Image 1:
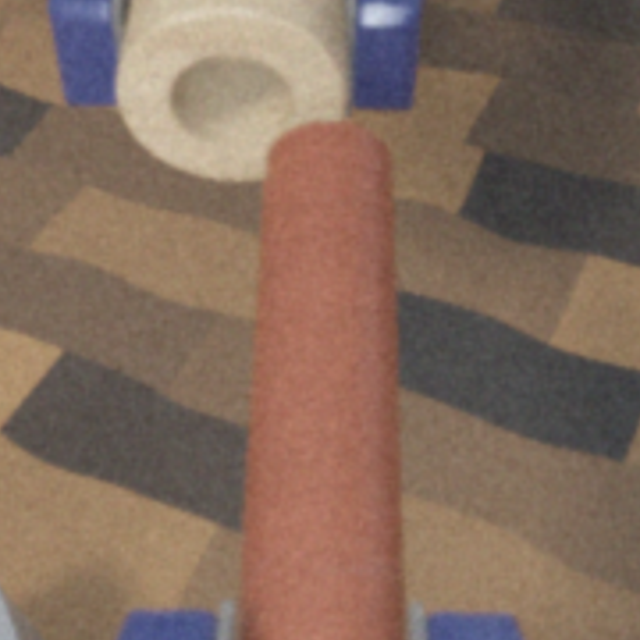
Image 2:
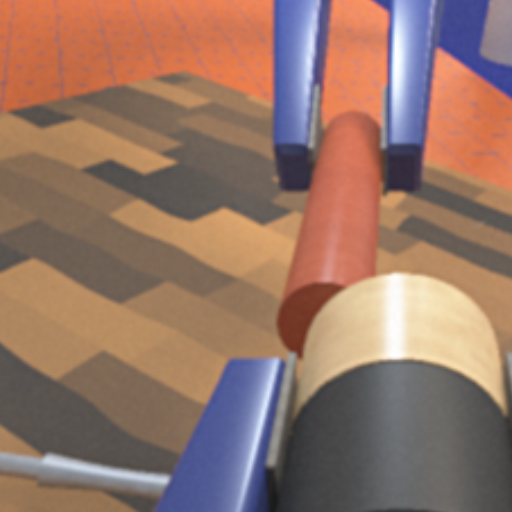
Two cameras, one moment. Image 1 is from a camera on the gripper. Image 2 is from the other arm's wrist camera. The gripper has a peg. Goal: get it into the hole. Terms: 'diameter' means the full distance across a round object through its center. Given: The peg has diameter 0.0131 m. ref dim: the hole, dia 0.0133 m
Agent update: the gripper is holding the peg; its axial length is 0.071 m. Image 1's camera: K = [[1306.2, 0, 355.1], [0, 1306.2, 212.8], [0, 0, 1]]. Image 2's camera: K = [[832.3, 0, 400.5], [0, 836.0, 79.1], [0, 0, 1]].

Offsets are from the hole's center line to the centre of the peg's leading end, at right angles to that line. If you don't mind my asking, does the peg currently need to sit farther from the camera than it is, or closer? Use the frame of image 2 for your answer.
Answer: closer
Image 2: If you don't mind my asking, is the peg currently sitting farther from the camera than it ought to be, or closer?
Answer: farther
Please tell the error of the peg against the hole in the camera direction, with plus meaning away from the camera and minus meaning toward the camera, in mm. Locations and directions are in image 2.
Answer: +1.9 mm
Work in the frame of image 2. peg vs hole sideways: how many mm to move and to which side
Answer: 10.2 mm, right
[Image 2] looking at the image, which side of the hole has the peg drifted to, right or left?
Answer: left
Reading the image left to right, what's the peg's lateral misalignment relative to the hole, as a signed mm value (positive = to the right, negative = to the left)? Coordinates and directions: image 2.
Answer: -10.2 mm
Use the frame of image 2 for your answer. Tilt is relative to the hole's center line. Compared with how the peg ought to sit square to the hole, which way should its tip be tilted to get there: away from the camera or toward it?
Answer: Away from the camera
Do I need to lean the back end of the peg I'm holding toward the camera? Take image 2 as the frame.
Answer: Yes.
